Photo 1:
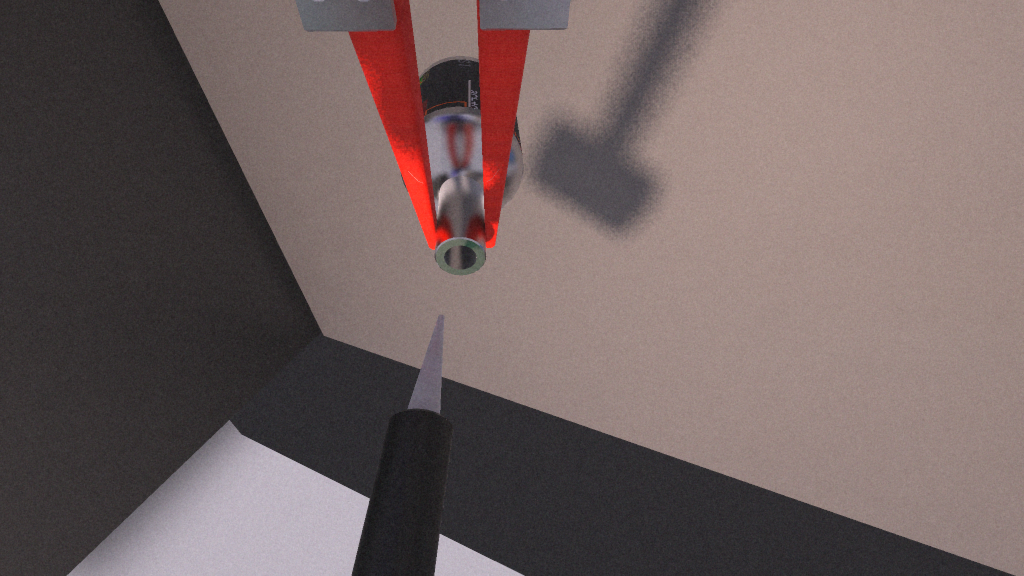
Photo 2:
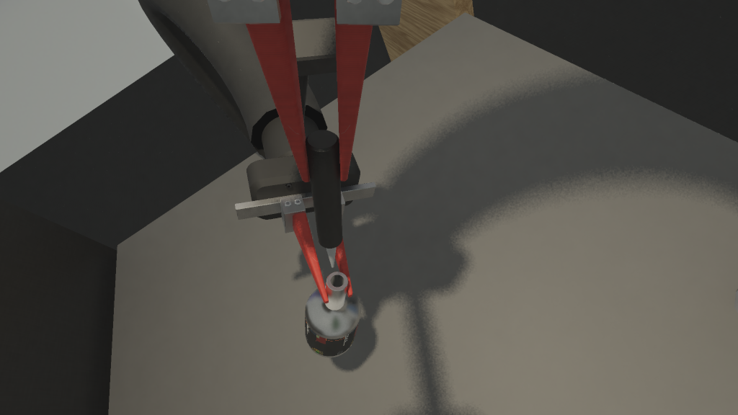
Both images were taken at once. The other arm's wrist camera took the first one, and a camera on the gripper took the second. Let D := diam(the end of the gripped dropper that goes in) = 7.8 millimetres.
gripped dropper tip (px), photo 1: [441, 316]
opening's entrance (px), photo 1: [460, 257]
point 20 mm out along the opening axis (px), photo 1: [459, 307]
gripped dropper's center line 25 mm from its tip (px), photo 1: [426, 398]
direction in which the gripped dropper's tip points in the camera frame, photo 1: [0.03, -0.70, 0.71]
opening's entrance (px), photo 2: [337, 280]
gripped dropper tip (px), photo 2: [332, 266]
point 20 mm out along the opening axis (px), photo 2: [339, 266]
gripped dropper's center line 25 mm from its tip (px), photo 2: [330, 245]
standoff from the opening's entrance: 22 mm
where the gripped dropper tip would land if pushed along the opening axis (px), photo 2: [330, 283]
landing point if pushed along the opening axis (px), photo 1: [444, 259]
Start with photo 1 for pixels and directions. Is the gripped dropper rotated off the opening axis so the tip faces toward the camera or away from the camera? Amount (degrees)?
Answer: 1 degree away
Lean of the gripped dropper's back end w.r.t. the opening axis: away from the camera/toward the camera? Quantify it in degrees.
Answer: 1 degree toward
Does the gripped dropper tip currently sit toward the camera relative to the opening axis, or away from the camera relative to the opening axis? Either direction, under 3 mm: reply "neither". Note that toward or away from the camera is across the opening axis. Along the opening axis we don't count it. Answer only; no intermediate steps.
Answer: neither
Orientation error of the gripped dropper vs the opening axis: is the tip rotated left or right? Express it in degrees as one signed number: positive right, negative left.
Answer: 6
